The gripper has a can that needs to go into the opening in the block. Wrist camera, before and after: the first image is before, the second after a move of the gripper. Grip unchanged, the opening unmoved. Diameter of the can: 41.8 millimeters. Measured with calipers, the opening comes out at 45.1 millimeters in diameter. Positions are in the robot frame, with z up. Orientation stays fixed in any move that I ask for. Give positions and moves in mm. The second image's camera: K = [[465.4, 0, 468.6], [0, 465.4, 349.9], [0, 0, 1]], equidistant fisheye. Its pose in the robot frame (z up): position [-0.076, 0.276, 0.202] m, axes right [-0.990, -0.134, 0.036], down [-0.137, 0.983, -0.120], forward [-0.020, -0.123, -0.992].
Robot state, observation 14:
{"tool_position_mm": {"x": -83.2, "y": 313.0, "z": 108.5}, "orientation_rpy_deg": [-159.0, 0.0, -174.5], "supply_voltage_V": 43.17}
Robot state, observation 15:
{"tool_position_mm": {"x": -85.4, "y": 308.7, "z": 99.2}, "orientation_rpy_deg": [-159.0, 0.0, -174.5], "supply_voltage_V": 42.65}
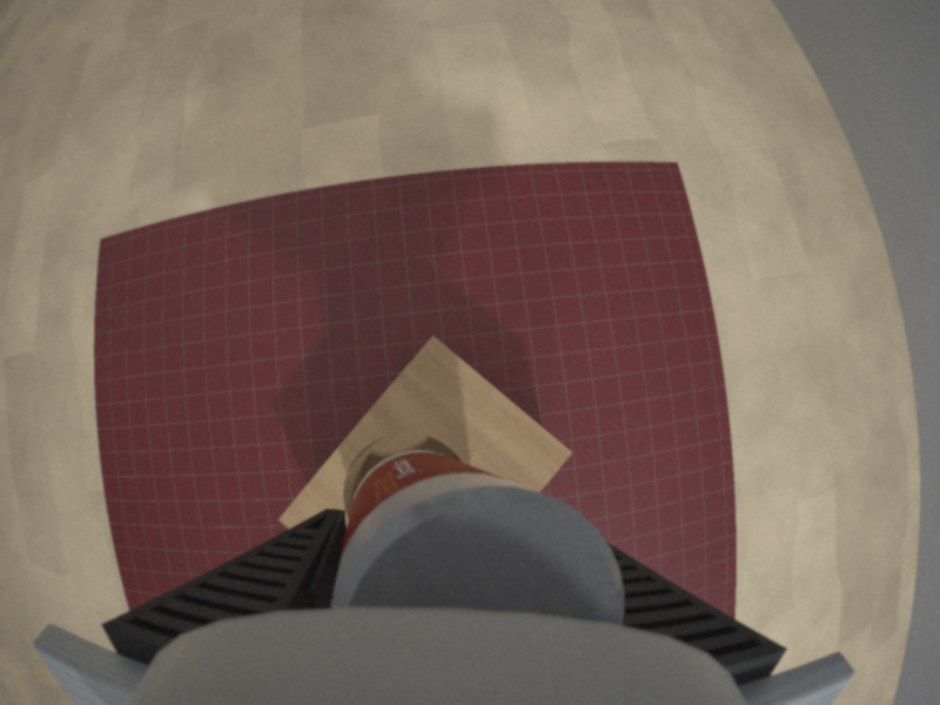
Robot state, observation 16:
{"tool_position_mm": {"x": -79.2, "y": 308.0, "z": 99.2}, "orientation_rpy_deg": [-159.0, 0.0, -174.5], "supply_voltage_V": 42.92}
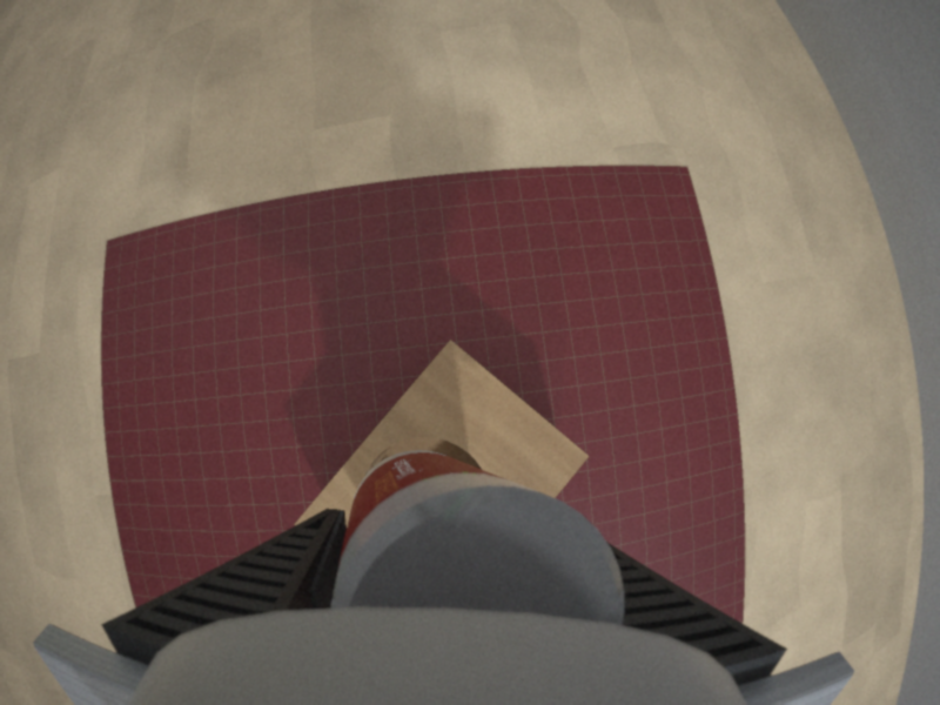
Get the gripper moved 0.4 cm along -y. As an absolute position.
{"x": -79.2, "y": 304.0, "z": 99.2}

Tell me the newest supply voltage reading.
42.92 V
